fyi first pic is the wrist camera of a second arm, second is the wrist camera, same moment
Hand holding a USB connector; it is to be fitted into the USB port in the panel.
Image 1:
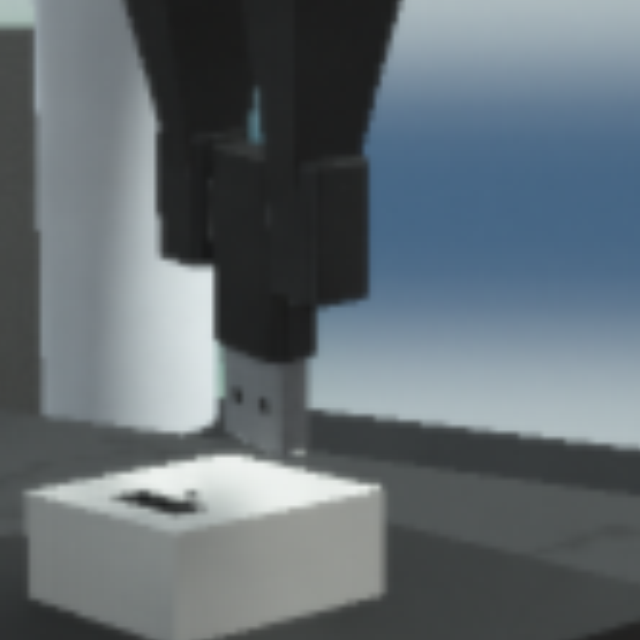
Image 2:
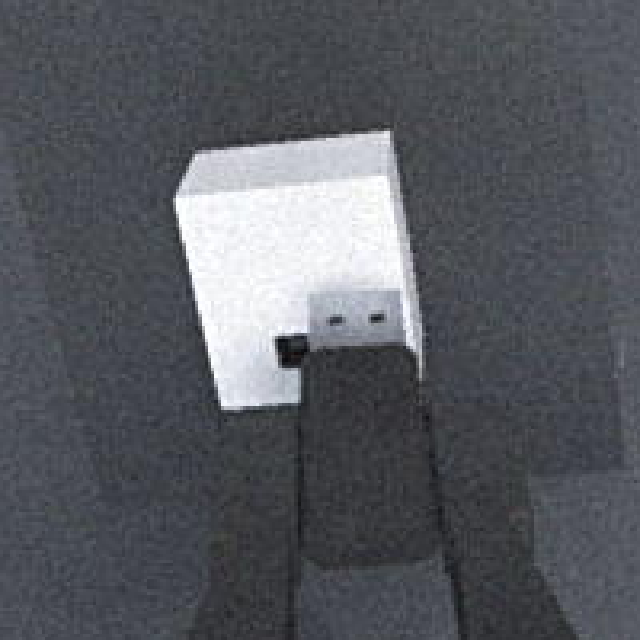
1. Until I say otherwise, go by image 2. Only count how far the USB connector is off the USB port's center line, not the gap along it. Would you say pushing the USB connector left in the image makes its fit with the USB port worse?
No
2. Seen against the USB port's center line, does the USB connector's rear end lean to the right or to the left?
Right
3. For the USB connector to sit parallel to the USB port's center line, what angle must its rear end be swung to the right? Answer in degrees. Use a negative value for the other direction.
-7
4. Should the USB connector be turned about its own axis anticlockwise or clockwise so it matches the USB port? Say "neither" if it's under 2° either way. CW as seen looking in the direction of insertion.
Anticlockwise
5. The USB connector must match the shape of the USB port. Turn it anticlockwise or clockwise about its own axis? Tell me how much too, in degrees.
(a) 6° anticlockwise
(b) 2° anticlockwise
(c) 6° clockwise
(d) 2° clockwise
a
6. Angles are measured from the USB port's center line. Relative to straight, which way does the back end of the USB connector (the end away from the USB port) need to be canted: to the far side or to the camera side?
Camera side
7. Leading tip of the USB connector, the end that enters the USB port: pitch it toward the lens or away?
Away
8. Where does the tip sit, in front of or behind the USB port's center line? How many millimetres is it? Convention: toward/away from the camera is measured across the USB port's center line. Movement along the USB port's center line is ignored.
13 mm in front
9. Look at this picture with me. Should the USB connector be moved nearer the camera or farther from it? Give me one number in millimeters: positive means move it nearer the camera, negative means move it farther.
-13 mm
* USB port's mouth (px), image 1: (159, 502)
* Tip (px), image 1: (266, 440)
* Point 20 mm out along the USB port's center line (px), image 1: (156, 343)
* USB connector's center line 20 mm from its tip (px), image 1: (264, 285)
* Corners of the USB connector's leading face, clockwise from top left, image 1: (223, 432), (252, 424), (310, 449), (281, 457)
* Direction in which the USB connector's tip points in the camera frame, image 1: [0.03, 0.96, 0.26]
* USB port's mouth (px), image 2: (322, 349)
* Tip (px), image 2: (355, 304)
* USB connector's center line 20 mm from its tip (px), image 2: (362, 417)
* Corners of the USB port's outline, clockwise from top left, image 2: (275, 337), (363, 329), (368, 360), (281, 368)
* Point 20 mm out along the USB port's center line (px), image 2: (306, 448)
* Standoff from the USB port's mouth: 7 mm
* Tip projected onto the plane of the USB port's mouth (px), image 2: (359, 273)
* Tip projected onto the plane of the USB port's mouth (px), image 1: (266, 498)
